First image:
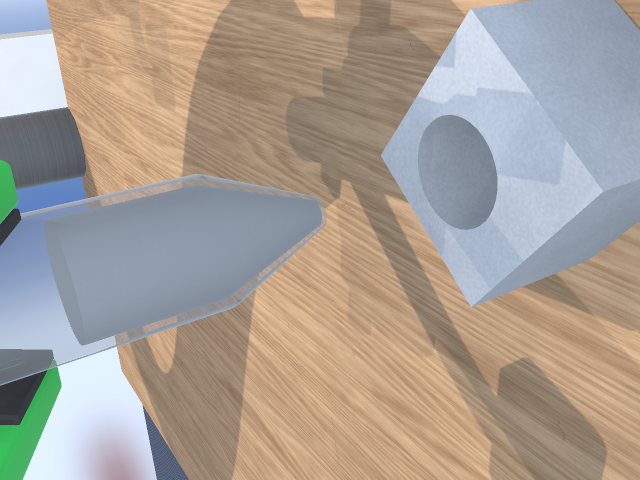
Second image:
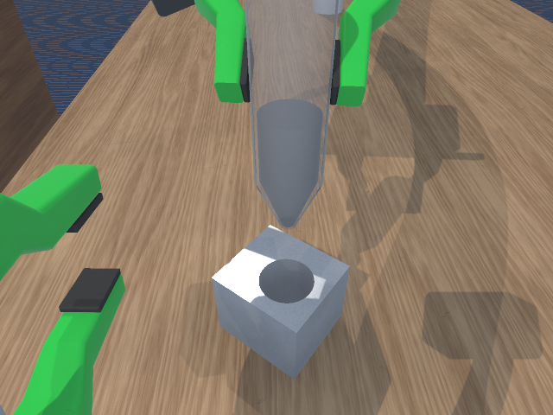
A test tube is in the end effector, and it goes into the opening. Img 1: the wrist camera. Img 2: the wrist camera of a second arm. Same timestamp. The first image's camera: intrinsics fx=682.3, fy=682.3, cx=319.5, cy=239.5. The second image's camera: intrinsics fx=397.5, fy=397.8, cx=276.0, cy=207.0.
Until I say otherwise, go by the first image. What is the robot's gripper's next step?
It's lined up and straight, so push it straight in.
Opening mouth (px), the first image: (454, 173)
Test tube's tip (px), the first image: (318, 212)
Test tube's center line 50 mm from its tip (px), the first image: (28, 293)
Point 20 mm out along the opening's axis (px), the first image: (374, 195)
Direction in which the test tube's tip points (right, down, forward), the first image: [0.85, -0.26, 0.46]
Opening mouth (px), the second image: (286, 280)
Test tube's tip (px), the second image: (287, 224)
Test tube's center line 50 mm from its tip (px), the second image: (290, 97)
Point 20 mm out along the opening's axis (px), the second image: (286, 247)
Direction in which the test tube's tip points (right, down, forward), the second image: [0.01, 0.76, 0.65]
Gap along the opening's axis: 32.4 mm
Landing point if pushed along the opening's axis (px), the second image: (286, 280)
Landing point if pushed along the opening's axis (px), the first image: (454, 174)
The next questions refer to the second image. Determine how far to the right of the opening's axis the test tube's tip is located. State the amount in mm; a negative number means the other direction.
0.2
